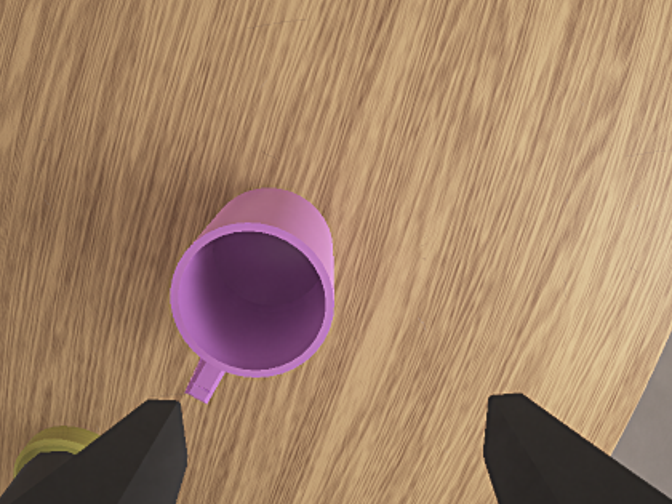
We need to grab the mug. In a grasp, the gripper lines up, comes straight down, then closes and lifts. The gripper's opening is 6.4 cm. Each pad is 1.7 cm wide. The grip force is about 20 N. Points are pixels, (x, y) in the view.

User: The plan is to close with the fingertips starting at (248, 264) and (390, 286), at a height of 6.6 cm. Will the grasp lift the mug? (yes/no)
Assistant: yes
